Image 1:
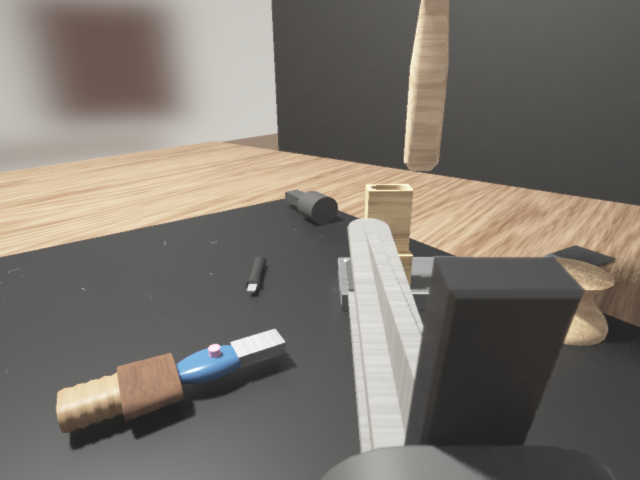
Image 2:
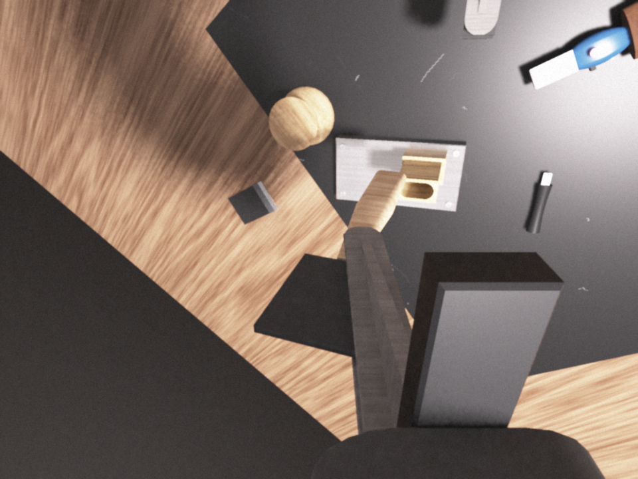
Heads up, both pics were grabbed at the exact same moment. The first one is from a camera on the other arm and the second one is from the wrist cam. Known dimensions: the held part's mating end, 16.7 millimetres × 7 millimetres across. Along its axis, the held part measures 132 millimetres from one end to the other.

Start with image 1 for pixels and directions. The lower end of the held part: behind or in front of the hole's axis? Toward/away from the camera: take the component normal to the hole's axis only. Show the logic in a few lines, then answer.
Image 1: leading end at (420, 170), hole at (388, 187)
Image 2: leading end at (391, 174), hole at (416, 190)
Let g be the gap along the axis, d the offset away from image 1's camera, and s the offset to the right in image 1
s ≈ 15.0 mm
In image 1 it looks 8.9 mm out along the axis: 0.97 g + 0.25 d - 0.01 s = 8.9
In image 2 it looks -4.5 mm out along the axis: 0.37 g + 0.93 d - 0.01 s = -4.5
Solving: g = 11.7 mm, d = -9.3 mm
Final answer: in front
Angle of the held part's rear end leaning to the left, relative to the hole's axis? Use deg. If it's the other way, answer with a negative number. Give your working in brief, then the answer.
Leading end at (420, 170)
50 mm back along its center line: (430, 57)
If it were straight, that would be at (430, 57)
The difference has a component of 0.0 px to the left
At about 2.33 px/mm, that's 0.0 / 2.33 = 0.0 mm
Its rear end leans asin(0.0 / 50) = 0° that way
Final answer: 0
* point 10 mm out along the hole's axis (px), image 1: (390, 168)
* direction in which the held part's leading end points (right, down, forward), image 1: [0.01, 0.92, 0.39]
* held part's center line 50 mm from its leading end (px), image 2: (372, 212)
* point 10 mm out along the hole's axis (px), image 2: (414, 197)
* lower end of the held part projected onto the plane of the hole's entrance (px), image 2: (395, 168)
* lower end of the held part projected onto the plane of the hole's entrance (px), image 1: (418, 193)
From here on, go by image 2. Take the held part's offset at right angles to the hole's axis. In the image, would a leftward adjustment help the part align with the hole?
No
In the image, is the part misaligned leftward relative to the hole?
Yes
